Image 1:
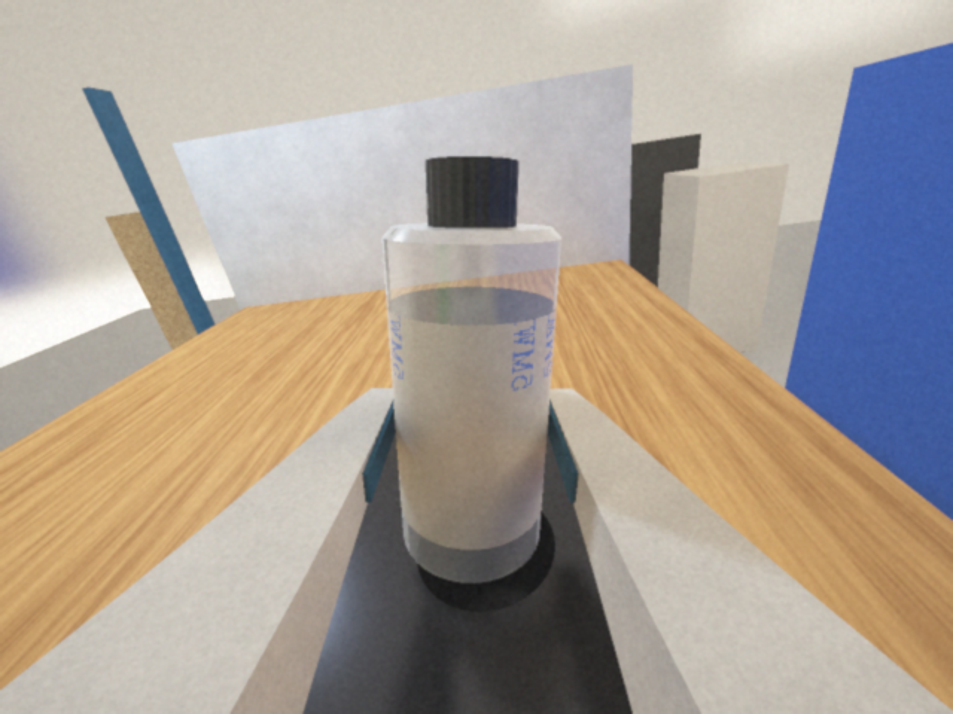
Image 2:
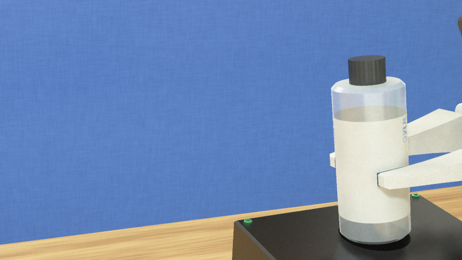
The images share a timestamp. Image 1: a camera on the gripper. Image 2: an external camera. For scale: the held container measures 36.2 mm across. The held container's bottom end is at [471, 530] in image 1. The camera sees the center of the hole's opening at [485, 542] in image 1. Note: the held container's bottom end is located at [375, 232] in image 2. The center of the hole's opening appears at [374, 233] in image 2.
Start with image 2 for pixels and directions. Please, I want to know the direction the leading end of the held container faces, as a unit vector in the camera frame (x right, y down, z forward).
[0.09, 0.97, 0.23]

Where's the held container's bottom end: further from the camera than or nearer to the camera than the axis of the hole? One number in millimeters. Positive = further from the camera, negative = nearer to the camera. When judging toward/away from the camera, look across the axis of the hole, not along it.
-3.9

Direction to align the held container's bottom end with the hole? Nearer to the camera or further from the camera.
further

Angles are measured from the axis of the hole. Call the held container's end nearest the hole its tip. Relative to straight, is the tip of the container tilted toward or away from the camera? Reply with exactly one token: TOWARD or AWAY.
TOWARD

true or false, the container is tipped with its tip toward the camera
true

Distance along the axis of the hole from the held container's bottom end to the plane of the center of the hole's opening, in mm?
2.9 mm

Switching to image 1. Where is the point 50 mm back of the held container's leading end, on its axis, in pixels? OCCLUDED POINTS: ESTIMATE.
[471, 358]

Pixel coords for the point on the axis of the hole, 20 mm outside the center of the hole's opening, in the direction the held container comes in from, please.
[474, 486]

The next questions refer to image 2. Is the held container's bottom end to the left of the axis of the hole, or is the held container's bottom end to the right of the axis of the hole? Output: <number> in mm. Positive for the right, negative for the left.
+0.4

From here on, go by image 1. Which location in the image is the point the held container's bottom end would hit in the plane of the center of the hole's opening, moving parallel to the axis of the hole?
[473, 537]

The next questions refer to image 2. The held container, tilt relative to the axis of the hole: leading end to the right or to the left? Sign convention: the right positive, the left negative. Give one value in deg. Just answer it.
+9.0

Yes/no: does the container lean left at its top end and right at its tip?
yes

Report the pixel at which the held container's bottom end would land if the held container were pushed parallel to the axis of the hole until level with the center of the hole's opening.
[374, 237]
